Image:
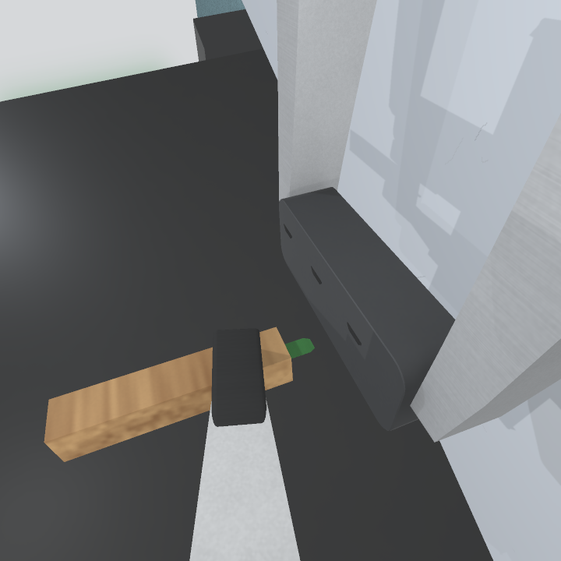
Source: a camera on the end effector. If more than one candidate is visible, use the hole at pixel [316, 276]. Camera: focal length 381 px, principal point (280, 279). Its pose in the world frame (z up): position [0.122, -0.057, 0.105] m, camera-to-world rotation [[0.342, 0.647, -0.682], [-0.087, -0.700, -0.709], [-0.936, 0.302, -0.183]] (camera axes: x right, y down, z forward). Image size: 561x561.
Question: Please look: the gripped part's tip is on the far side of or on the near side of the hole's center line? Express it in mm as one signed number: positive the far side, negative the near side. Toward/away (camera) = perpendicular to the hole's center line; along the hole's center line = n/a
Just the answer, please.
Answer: +25.0
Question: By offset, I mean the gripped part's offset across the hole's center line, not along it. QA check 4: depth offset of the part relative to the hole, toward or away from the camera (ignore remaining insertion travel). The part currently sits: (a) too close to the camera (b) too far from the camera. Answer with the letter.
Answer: b
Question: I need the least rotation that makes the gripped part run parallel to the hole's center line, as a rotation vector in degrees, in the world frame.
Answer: [0, 0, 0]
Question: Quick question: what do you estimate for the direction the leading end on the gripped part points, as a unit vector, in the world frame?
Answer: [-0.01, -0.05, -1.00]
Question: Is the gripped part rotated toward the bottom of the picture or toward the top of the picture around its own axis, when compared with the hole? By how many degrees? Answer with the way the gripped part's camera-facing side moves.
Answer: up, 3°
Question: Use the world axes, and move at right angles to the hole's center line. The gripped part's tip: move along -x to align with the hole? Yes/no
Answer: no
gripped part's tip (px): (312, 344)
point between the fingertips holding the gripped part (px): (237, 362)
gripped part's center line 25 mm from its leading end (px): (236, 369)
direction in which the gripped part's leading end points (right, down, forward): [0.94, -0.27, 0.22]
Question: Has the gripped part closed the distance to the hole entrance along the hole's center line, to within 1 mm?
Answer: yes
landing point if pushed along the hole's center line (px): (312, 344)
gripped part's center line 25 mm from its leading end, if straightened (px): (236, 369)
